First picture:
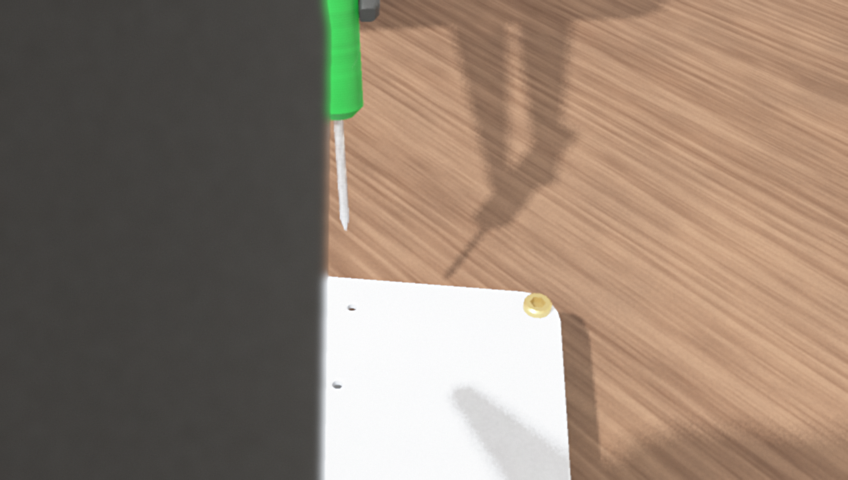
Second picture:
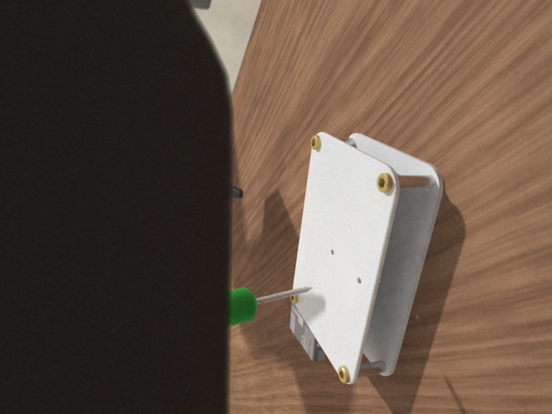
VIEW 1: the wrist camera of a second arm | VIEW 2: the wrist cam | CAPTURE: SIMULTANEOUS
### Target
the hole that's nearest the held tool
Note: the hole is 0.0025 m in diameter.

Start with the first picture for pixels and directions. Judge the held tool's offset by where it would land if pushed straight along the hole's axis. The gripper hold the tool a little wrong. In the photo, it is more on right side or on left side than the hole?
Left side
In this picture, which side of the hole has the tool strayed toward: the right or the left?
It has strayed toward the left.
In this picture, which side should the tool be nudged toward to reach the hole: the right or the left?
It should be nudged toward the right.
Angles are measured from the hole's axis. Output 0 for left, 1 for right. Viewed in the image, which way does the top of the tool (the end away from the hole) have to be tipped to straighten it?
1
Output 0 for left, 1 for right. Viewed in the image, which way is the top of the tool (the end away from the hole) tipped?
0
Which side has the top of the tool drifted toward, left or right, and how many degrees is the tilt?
Left, 2°
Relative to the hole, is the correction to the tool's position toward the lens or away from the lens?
Toward the lens
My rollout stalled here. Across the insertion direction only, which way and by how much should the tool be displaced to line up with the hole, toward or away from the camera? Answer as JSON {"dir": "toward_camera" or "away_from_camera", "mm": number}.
{"dir": "toward_camera", "mm": 2.6}
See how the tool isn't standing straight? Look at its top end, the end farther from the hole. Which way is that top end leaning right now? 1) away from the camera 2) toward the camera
1
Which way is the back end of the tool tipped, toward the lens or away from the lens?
Away from the lens
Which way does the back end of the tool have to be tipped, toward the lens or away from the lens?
Toward the lens
